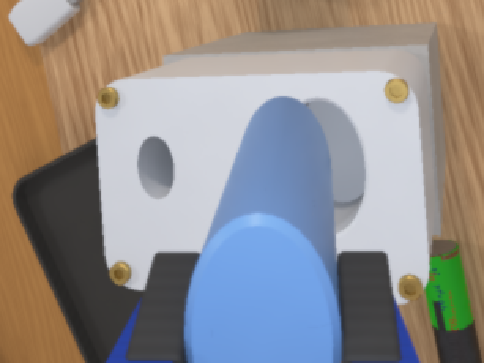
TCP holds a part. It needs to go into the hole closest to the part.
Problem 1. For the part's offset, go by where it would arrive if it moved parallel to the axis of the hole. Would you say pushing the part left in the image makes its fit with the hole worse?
Yes

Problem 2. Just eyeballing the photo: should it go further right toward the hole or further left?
It should go further right.

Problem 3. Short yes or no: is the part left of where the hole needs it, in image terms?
Yes

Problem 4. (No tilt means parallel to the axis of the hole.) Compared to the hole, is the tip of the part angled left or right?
Left.

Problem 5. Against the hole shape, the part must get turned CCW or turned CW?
CCW

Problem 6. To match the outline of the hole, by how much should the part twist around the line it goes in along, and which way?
Anticlockwise, 3°.

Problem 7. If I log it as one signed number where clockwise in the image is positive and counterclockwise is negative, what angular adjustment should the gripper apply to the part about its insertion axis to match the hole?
-3°

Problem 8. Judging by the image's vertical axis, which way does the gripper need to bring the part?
Down

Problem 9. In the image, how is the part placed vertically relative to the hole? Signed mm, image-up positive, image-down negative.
+9.6 mm

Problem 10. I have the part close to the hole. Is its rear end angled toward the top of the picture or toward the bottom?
Bottom

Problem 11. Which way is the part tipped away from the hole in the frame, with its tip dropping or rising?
rising

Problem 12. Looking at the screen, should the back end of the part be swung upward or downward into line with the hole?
upward
